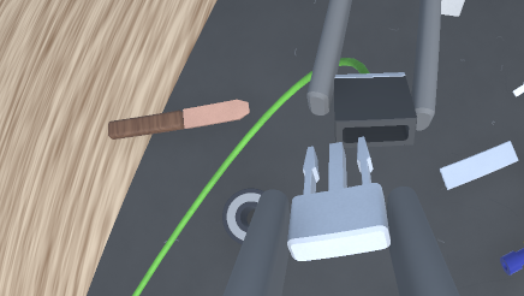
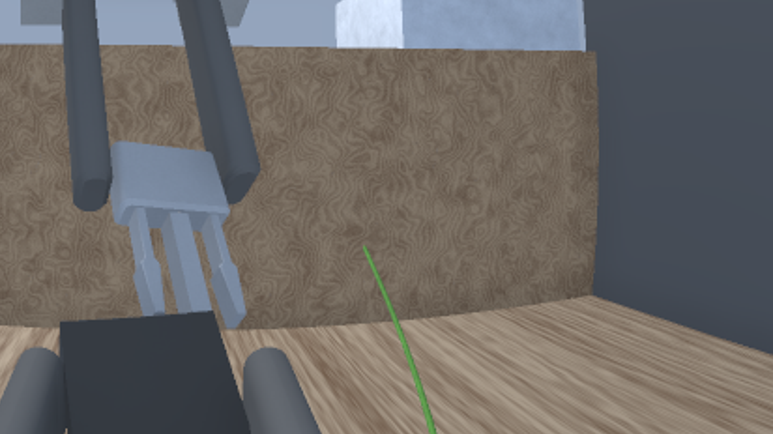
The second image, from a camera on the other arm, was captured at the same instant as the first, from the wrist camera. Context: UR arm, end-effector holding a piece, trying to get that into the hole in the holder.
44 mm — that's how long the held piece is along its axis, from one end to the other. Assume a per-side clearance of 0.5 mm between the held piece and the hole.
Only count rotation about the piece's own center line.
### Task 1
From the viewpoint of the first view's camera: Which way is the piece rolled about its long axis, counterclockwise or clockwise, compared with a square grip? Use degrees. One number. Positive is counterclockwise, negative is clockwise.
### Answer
12
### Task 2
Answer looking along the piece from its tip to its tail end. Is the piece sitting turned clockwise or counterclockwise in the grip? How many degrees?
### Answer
clockwise, 12°
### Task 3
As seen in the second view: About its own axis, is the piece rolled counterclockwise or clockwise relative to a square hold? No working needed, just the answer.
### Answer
clockwise
